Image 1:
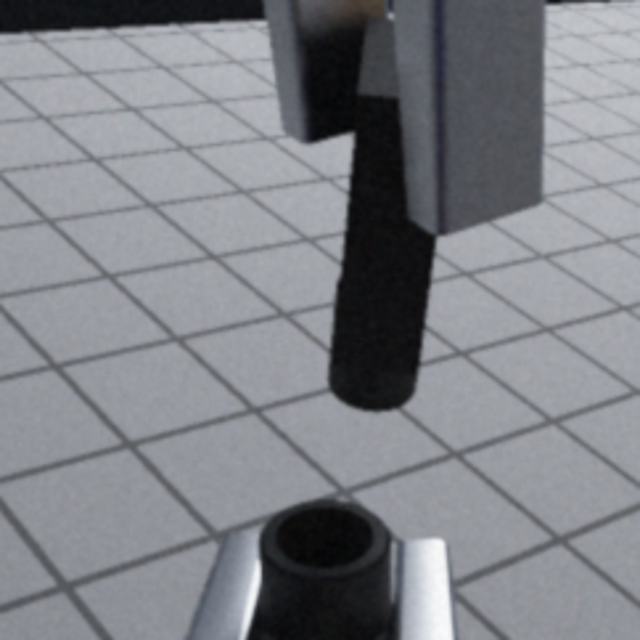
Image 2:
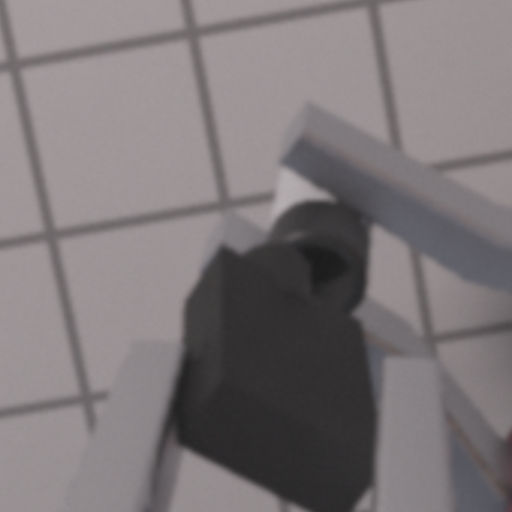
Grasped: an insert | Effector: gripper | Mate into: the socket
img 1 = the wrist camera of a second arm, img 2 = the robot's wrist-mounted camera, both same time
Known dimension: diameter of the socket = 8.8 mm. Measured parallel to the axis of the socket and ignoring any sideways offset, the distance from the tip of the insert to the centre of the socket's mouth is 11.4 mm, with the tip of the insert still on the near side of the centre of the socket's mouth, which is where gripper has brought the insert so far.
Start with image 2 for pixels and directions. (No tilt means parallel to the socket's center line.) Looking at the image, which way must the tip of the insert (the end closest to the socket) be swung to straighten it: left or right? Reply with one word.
right
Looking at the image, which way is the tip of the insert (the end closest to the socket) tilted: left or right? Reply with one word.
left
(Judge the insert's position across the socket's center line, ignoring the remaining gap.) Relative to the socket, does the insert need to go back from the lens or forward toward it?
Back from the lens, 6.3 mm.
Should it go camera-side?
No.
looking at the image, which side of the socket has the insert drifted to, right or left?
left
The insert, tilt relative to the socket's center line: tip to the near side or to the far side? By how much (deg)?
3° to the far side
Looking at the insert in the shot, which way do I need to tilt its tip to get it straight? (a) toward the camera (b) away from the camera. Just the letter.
a
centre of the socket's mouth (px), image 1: [324, 536]
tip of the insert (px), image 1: [371, 386]
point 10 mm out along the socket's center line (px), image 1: [322, 440]
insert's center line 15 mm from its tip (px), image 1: [387, 240]
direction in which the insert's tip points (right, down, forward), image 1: [-0.08, 0.87, 0.48]
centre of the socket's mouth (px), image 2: [314, 281]
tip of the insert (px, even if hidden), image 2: [271, 276]
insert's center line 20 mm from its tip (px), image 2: [277, 381]
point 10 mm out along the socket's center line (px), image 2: [307, 329]
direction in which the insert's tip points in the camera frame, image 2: [-0.02, -0.32, 0.95]
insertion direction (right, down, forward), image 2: [0.11, -0.35, 0.93]
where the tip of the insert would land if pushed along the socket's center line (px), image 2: [281, 223]
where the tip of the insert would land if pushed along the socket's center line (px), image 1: [371, 492]
